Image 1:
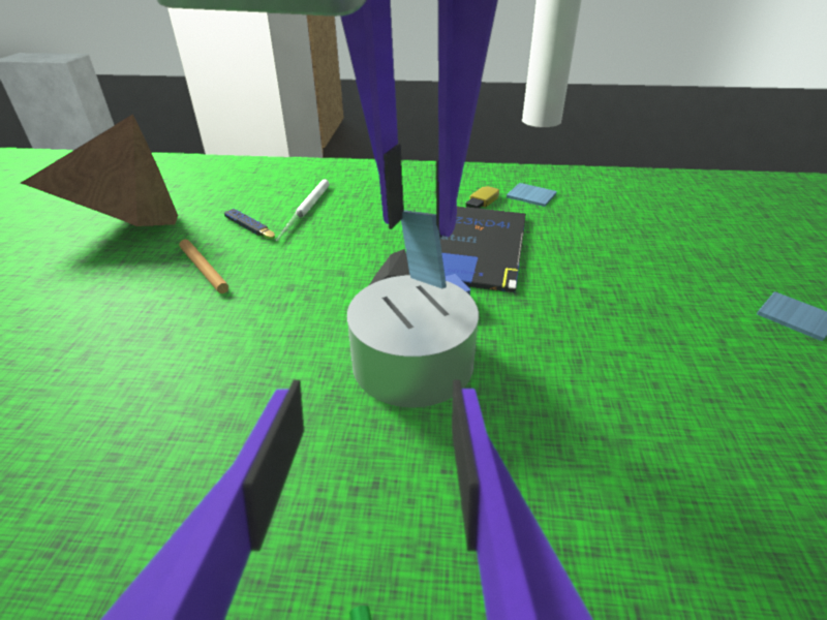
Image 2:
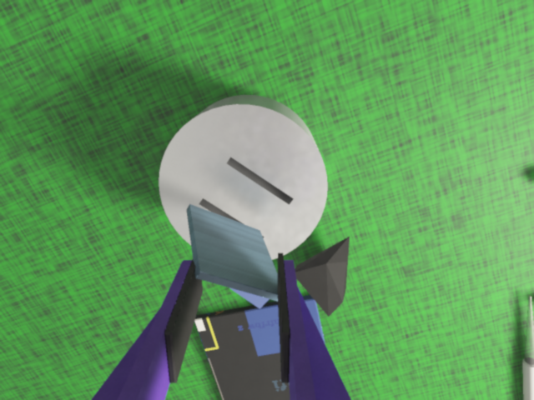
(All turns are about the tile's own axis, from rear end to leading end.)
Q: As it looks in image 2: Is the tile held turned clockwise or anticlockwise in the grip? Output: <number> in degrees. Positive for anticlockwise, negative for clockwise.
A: -33
